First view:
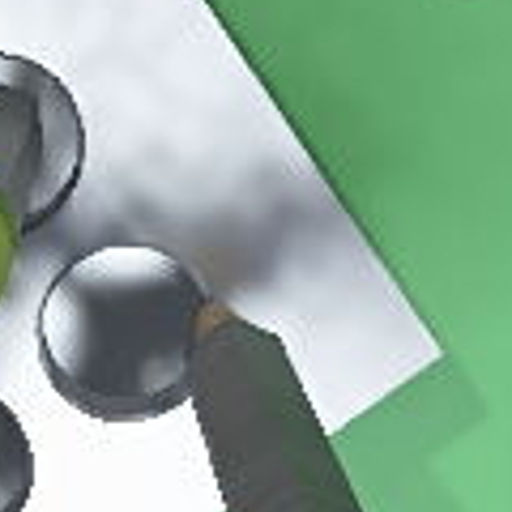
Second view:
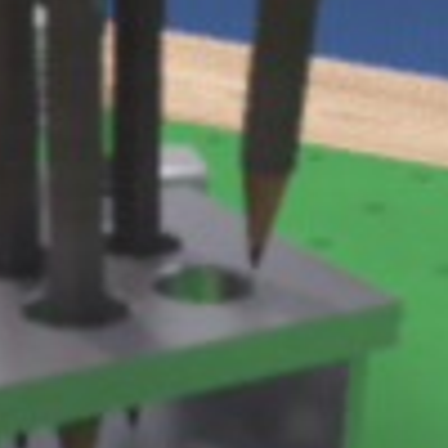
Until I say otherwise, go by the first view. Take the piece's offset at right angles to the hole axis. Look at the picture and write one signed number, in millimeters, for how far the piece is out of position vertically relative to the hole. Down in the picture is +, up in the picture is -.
-2.3 mm
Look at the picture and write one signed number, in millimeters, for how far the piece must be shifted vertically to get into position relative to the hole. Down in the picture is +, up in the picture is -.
+2.3 mm
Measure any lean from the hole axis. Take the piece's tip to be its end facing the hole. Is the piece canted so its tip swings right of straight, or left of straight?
Left
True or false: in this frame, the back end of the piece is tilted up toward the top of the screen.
False
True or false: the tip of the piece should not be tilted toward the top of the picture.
True
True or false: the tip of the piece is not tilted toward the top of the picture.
False
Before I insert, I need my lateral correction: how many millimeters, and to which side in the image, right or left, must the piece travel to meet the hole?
7.0 mm, left
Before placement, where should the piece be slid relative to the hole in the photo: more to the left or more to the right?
It should be slid more to the left.
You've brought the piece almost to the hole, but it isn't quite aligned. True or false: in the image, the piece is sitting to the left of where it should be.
False
